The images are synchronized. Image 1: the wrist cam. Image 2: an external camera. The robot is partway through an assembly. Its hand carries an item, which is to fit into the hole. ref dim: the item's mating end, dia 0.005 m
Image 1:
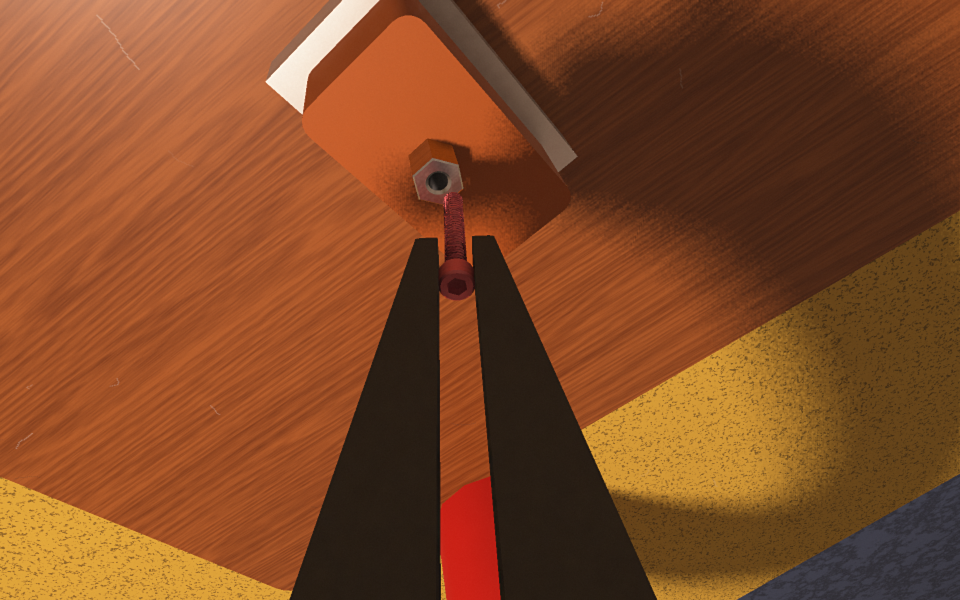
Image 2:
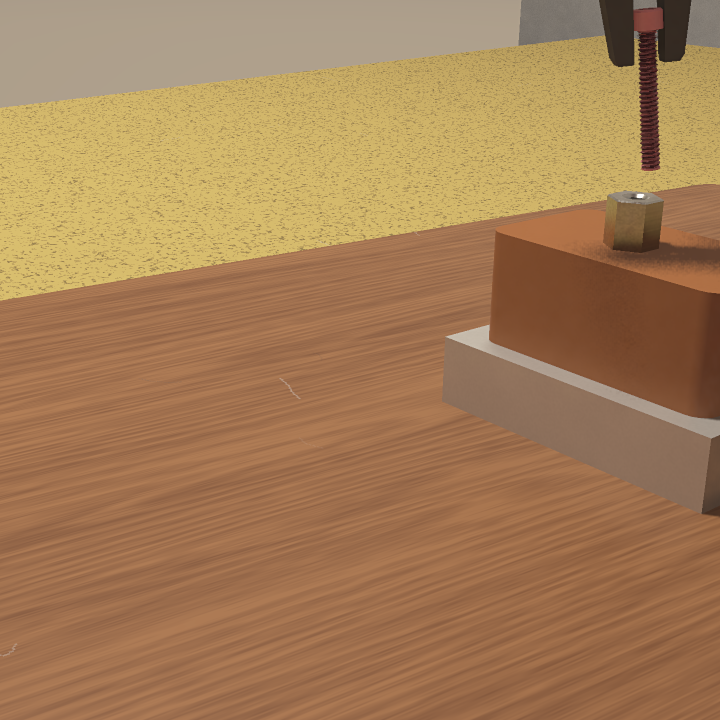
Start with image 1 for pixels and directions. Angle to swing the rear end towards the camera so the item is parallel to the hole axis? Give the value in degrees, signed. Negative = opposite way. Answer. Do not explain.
-4

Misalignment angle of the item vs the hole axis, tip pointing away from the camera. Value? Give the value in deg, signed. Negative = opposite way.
4

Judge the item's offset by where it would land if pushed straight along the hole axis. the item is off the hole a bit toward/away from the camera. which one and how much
away, 2 mm
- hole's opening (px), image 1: (438, 183)
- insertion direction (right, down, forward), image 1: [-0.17, -0.60, 0.78]
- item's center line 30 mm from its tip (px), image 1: (455, 262)
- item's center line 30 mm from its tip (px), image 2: (647, 48)
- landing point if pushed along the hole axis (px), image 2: (647, 198)
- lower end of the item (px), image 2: (650, 169)
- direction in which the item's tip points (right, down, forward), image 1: [-0.05, -0.58, 0.81]
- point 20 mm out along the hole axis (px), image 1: (448, 221)
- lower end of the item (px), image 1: (453, 200)
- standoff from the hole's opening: 7 mm

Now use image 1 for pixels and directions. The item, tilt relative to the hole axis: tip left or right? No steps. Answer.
right
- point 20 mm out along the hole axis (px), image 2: (643, 118)
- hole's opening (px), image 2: (635, 196)
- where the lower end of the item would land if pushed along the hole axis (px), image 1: (449, 186)
